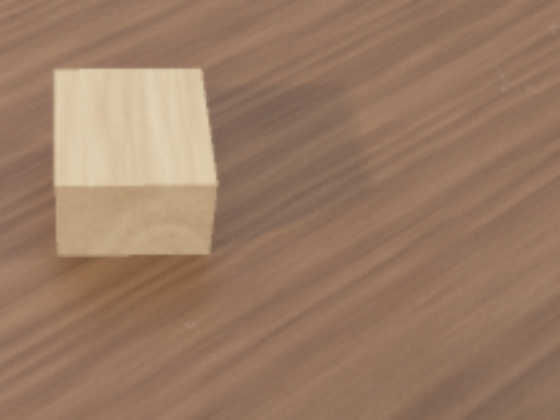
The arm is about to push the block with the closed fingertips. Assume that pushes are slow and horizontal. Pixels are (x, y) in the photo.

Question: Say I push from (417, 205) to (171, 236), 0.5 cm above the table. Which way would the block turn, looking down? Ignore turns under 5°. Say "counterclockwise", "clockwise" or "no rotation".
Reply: clockwise
